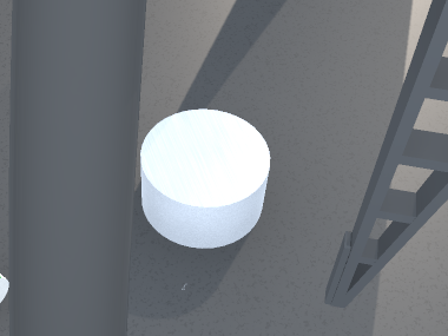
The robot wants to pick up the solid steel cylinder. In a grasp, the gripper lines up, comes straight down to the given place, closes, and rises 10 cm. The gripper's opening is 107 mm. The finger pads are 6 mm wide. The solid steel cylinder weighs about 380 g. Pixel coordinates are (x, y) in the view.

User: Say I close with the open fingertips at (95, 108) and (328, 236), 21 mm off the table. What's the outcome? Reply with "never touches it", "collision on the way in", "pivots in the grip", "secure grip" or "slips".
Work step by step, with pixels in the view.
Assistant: Way in: clear.
The fingers overlap it by 5 mm from their tips.
Width at the pads: 48 mm
Once gripped, the pads press on it head-on.
Weight: about 380 g
Center of mass: (203, 177), 2 mm horizontally from the middle of where it's gripped
The pads can hold that.
Answer: secure grip
